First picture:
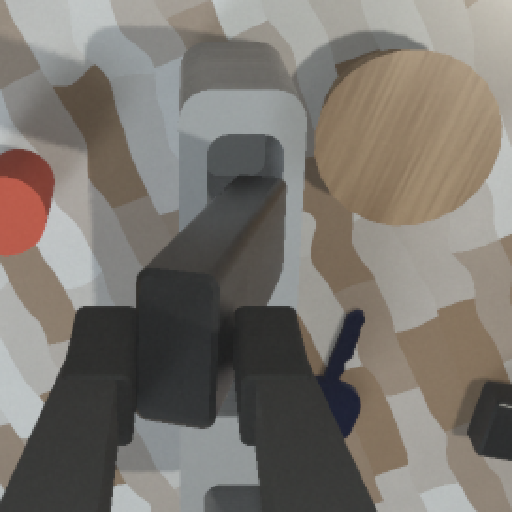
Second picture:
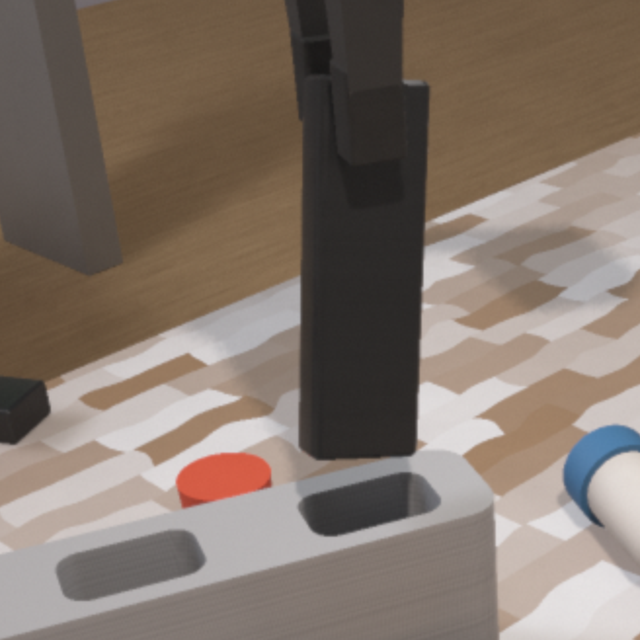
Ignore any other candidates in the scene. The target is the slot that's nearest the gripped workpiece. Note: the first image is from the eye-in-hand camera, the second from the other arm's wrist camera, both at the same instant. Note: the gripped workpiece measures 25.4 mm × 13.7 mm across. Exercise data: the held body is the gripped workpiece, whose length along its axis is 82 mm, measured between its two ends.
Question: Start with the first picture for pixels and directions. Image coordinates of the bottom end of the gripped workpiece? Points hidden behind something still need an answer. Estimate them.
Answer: [258, 224]

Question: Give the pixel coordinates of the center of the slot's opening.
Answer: [244, 190]

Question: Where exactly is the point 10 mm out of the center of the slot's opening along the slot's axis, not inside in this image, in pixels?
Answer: [247, 206]

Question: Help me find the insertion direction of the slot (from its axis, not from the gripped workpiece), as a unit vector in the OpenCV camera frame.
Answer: [0.00, -0.32, 0.95]

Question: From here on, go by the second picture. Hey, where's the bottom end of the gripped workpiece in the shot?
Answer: [357, 453]

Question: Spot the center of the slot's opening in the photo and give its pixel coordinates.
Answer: [369, 503]

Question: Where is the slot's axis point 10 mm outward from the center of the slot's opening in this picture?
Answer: [365, 466]

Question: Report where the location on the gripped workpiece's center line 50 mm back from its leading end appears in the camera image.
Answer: [363, 230]

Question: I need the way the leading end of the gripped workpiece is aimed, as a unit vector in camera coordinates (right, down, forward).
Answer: [-0.04, 0.96, 0.27]

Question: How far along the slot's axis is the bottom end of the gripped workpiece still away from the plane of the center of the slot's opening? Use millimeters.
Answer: 15.6 mm

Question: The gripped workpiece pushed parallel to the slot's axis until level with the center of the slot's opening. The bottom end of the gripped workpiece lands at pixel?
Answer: [363, 510]

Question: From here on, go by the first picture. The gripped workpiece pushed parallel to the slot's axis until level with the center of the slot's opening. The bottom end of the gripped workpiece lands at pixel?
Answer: [254, 199]

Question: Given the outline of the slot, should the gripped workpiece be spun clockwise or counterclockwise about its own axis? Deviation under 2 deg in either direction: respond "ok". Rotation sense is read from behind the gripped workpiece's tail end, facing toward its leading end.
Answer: ok

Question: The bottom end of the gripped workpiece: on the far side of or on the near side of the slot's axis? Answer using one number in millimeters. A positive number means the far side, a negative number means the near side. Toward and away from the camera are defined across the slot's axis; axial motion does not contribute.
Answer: 2.9

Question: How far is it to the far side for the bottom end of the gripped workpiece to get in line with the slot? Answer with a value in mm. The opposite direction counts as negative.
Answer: -2.9

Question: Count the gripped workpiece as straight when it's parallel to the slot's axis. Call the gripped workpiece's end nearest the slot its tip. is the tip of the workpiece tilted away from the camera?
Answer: yes

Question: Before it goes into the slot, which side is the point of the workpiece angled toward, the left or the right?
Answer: It's angled toward the right.

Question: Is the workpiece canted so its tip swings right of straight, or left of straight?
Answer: Right

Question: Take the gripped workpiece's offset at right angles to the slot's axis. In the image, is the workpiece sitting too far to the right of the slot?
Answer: Yes
